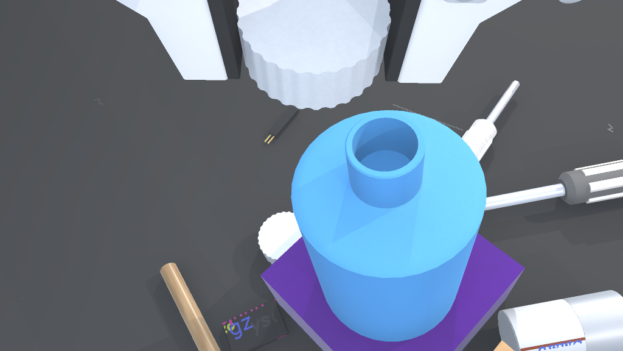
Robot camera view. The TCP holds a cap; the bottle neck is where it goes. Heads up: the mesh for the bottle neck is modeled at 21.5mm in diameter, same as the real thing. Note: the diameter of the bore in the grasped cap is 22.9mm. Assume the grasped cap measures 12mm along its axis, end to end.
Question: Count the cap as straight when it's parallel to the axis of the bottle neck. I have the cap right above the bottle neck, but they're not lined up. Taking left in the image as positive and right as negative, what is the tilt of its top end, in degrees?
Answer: -8°
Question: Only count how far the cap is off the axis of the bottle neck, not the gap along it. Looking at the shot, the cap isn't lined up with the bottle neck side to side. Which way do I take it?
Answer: Right
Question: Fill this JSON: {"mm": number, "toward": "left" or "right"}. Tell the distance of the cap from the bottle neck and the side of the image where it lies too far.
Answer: {"mm": 14.2, "toward": "left"}
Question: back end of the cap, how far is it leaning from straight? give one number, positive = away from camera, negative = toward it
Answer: -9°
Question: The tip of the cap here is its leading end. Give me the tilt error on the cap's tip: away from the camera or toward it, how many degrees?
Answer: Away from the camera, 9°
